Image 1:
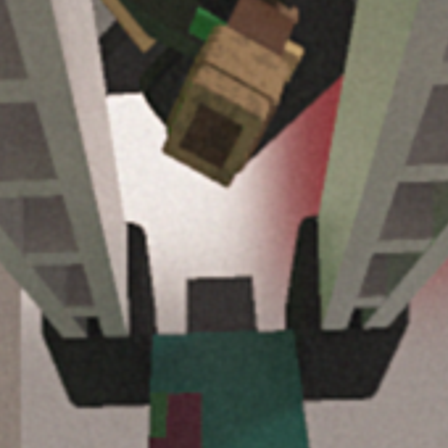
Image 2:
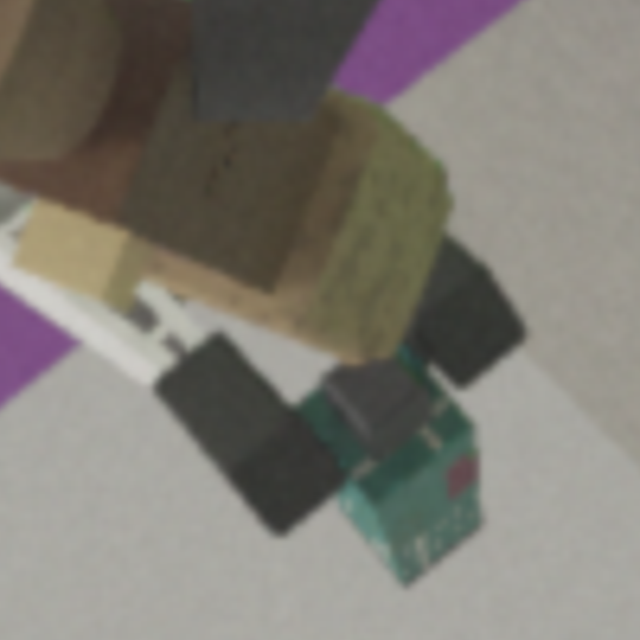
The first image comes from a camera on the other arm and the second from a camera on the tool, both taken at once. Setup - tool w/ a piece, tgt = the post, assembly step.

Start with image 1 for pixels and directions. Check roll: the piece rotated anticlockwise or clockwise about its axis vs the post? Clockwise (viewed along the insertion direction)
anticlockwise

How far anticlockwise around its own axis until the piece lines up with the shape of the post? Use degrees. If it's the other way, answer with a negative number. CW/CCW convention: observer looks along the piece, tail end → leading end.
-27.4

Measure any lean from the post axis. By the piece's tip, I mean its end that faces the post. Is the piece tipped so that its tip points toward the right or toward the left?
Its tip points toward the left.

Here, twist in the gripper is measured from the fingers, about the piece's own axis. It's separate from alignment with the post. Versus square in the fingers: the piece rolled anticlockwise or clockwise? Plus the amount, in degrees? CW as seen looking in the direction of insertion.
clockwise, 22.6°

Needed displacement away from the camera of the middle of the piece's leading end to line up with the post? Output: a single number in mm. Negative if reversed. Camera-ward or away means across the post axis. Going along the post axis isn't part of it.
-2

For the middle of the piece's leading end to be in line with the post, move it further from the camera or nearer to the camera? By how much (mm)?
nearer, 2 mm
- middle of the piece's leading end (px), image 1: (211, 136)
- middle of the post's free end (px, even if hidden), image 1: (219, 304)
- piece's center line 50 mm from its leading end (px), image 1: (249, 49)
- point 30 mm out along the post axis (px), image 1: (214, 210)
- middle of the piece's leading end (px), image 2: (343, 246)
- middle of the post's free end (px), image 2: (372, 382)
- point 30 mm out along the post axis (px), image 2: (355, 323)
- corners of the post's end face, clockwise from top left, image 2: (326, 377), (377, 337), (418, 386), (368, 427)
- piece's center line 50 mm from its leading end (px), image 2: (163, 135)
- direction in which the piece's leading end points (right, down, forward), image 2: [0.31, -0.08, 0.95]
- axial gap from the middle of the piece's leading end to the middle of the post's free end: 68 mm
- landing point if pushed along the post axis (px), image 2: (386, 398)
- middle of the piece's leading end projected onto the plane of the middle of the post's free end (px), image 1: (219, 320)

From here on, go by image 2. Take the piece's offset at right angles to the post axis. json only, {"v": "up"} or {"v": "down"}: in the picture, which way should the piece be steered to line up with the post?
{"v": "up"}

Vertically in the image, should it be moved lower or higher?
Higher
